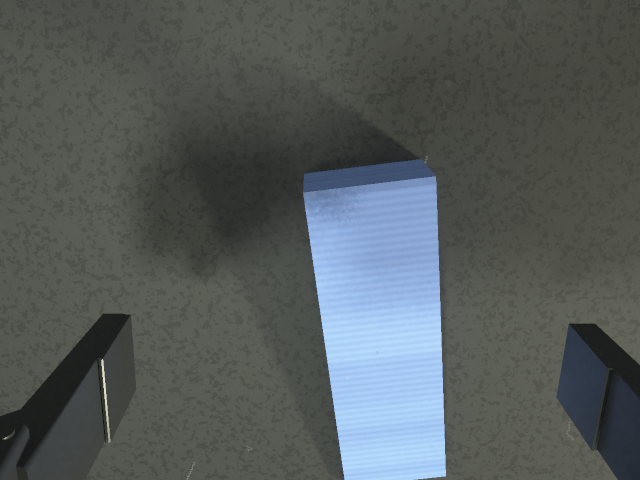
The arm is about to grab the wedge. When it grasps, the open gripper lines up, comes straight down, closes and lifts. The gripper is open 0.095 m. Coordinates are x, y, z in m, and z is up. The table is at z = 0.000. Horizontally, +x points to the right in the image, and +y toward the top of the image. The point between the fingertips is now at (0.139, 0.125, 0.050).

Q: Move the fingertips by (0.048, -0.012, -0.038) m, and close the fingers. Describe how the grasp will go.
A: A finger hits the wedge on the way in.

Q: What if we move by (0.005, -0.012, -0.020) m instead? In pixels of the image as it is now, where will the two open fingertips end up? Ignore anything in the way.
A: (178, 356) and (545, 363)

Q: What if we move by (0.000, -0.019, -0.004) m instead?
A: (146, 415) and (545, 422)
